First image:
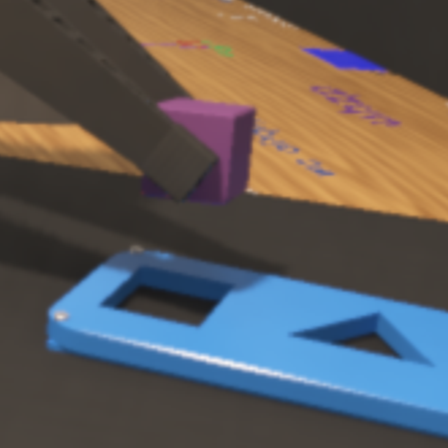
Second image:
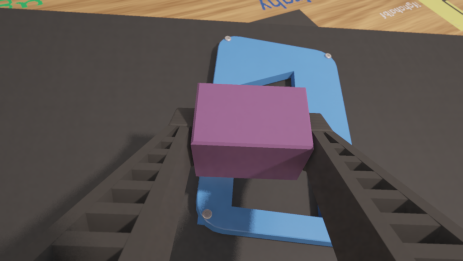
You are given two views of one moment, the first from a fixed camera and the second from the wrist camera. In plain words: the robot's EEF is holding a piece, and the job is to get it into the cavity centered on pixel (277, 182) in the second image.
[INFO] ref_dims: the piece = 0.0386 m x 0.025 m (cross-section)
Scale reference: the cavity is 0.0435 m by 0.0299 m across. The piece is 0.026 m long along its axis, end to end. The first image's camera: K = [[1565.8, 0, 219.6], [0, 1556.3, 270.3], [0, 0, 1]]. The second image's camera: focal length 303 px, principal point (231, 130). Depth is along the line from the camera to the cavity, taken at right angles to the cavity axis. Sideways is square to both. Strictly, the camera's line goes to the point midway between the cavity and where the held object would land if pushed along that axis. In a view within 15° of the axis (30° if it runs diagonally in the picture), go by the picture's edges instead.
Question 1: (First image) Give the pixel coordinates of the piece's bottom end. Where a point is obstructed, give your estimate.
(196, 193)
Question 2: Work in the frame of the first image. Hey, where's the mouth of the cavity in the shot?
(169, 294)
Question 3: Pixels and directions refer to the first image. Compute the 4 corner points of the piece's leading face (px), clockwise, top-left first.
(143, 195), (171, 182), (245, 191), (223, 205)
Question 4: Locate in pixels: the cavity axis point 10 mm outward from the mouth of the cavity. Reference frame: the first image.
(173, 262)
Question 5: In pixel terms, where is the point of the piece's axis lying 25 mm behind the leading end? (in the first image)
(204, 110)
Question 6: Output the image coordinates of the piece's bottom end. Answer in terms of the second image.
(246, 150)
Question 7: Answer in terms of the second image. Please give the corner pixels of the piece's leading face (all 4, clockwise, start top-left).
(203, 124), (289, 127), (294, 179), (198, 175)
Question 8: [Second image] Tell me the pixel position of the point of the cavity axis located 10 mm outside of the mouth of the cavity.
(284, 172)
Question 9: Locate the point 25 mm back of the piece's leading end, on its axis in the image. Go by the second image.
(251, 115)
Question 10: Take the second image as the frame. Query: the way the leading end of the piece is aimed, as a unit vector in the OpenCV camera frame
[-0.03, 0.53, 0.85]
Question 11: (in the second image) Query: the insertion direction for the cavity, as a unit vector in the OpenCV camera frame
[-0.15, 0.57, 0.81]
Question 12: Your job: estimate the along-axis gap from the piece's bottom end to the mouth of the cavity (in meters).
0.0261 m
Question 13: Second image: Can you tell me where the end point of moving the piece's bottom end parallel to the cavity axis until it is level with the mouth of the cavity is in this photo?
(235, 178)
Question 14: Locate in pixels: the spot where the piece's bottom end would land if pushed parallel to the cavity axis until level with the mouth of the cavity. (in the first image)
(184, 275)
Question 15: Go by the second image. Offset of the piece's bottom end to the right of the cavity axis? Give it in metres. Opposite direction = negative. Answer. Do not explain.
-0.0186
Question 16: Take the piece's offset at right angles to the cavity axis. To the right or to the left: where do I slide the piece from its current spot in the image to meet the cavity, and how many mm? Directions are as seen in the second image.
To the right, 18.6 mm
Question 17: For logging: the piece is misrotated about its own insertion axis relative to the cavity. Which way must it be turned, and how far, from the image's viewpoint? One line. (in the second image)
clockwise 3 degrees
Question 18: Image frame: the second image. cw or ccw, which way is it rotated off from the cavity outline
ccw
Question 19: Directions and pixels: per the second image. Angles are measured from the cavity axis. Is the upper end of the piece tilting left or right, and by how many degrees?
Left, 5 degrees
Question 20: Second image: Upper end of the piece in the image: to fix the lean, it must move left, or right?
right
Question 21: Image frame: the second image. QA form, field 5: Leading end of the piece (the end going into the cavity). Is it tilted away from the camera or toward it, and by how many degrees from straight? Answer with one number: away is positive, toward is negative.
6°
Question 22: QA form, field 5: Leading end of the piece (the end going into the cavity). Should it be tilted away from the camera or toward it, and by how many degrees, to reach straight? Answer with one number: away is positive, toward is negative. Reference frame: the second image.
-6°
